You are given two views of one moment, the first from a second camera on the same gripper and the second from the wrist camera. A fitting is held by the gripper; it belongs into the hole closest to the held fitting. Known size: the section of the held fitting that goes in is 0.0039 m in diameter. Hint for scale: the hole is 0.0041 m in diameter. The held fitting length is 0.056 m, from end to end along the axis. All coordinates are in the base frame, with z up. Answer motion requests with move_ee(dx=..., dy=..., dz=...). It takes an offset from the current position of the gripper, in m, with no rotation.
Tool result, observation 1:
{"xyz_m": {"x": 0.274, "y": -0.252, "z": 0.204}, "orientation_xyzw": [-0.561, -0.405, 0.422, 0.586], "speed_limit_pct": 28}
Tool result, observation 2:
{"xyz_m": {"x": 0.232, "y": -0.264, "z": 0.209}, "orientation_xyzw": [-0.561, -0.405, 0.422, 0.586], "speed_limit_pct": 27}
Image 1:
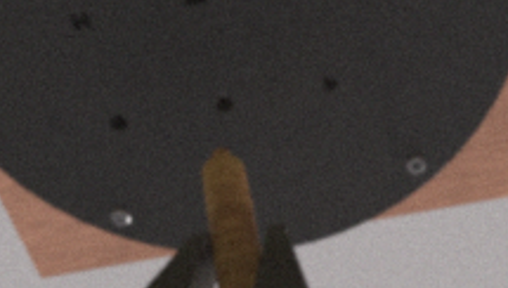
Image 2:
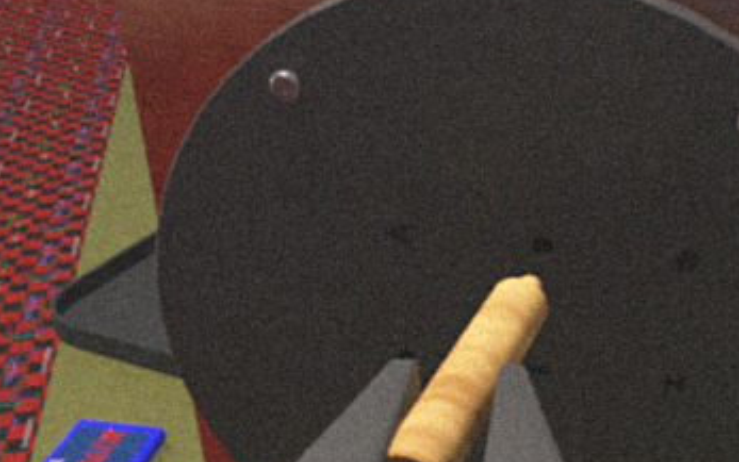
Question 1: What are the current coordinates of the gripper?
{"x": 0.232, "y": -0.264, "z": 0.209}

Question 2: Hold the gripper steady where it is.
move_ee(dx=0.000, dy=0.000, dz=0.000)
